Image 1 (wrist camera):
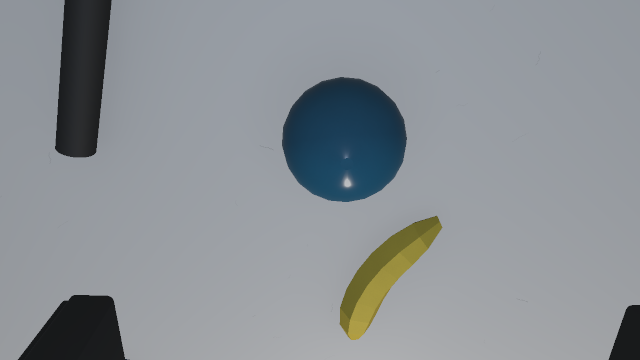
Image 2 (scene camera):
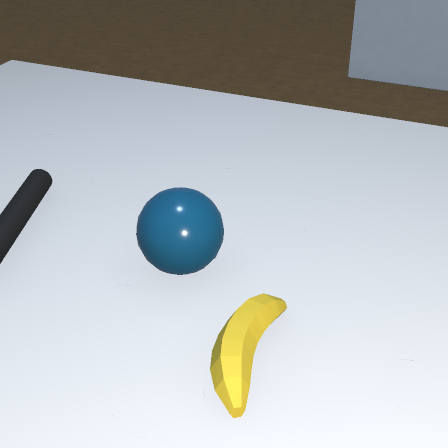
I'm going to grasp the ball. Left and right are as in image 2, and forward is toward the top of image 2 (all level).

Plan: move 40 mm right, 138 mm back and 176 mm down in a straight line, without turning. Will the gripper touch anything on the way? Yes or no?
No
